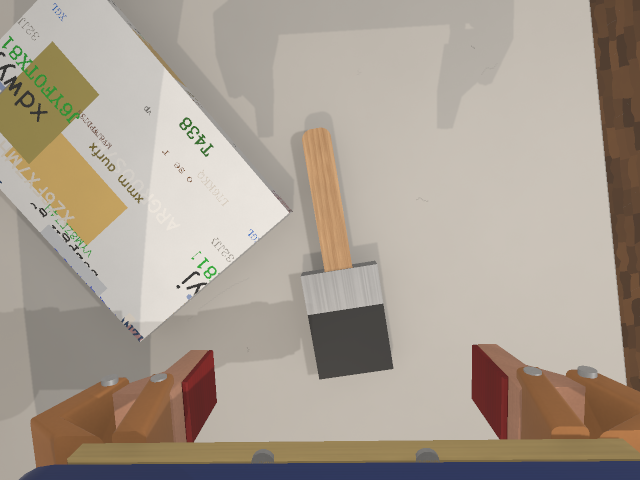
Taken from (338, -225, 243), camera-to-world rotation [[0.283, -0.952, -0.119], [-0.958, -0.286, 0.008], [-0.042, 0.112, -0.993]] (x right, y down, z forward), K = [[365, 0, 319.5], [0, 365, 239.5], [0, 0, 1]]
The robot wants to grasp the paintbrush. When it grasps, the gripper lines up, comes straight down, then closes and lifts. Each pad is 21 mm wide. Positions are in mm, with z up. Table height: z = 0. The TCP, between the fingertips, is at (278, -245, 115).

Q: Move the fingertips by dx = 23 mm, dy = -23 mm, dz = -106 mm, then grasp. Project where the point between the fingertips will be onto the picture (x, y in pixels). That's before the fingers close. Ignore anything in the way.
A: (382, 274)

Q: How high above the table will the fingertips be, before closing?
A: 9 mm

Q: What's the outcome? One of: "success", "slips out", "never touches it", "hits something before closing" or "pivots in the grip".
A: hits something before closing

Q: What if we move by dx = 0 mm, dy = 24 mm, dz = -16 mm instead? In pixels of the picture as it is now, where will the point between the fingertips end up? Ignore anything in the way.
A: (285, 337)

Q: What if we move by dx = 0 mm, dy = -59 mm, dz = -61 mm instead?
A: (446, 351)

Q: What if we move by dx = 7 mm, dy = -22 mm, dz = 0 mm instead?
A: (403, 374)

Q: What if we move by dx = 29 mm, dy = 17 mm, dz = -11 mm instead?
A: (321, 280)
